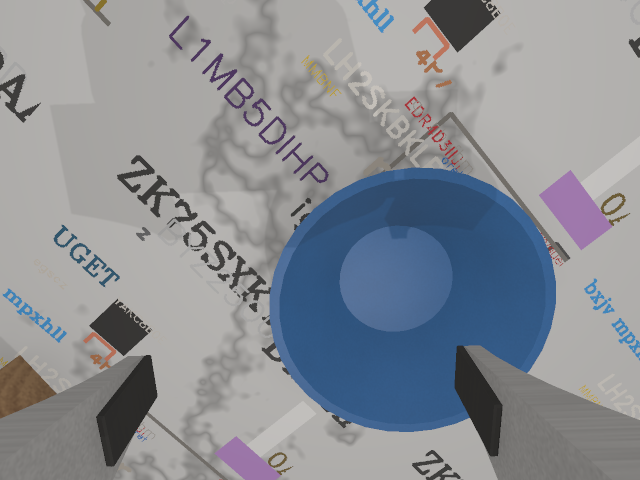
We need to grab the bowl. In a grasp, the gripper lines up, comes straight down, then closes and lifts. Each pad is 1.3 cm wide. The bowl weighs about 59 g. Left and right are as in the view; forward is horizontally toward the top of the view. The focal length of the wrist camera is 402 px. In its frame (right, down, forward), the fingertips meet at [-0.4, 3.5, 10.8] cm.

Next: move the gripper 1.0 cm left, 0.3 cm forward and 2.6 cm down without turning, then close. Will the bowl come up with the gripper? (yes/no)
no
